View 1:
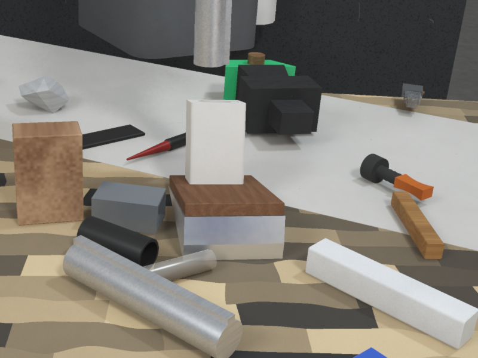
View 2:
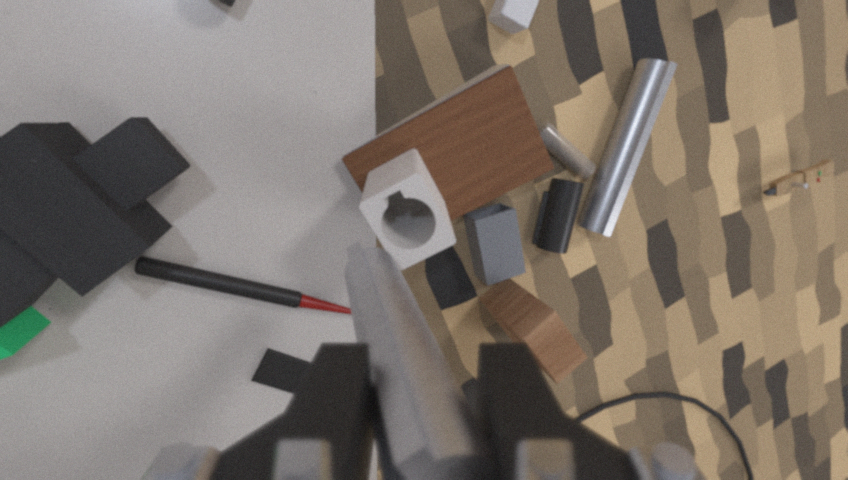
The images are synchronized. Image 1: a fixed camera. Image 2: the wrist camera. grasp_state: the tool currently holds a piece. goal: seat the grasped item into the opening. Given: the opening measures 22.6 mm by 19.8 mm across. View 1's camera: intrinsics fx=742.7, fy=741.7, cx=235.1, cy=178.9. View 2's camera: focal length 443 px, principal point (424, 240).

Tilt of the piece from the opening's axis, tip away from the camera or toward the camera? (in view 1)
Away

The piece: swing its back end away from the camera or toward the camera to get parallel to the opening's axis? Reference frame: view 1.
Away

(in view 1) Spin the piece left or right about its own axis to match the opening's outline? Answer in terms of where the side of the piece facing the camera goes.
Left

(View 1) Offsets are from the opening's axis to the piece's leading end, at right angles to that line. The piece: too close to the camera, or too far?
Too far

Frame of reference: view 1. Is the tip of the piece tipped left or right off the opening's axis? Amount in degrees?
Left, 0.6°

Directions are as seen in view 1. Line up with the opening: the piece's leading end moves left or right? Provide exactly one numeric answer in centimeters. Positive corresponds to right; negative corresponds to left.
0.43

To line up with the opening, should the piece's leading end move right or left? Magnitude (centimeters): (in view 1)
Right, 0.43 cm
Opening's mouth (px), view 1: (215, 101)
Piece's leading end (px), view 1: (208, 63)
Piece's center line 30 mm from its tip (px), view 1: (210, 10)
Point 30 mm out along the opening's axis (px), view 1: (216, 46)
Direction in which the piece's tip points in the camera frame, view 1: [-0.05, 0.93, 0.37]
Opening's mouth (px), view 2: (408, 223)
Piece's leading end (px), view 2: (371, 272)
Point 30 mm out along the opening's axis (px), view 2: (410, 259)
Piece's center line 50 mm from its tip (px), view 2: (399, 355)
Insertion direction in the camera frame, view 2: [-0.05, -0.38, 0.92]
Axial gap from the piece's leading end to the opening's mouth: 2.04 cm
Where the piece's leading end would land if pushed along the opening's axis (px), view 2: (374, 247)
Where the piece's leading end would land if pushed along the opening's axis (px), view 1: (208, 99)
